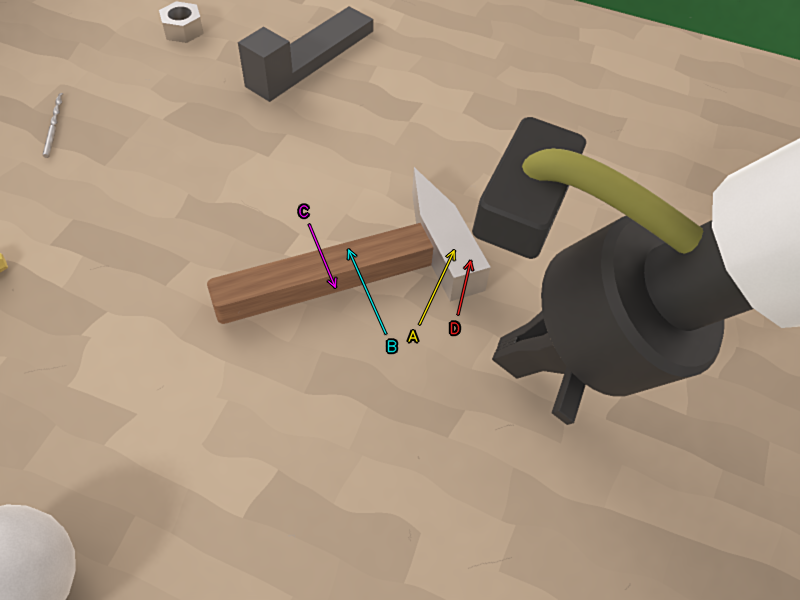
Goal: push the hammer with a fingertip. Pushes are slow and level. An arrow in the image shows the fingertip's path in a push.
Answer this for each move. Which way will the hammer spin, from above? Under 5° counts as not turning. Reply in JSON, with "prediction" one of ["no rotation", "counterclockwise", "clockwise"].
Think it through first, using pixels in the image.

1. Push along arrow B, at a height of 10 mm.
Center of mass: (435, 242)
Path: (385, 333) to (348, 250)
Looking along the push, its line passes 56 mm left of the center of mass.
Pushing on the left turns it clockwise.
Answer: {"prediction": "clockwise"}
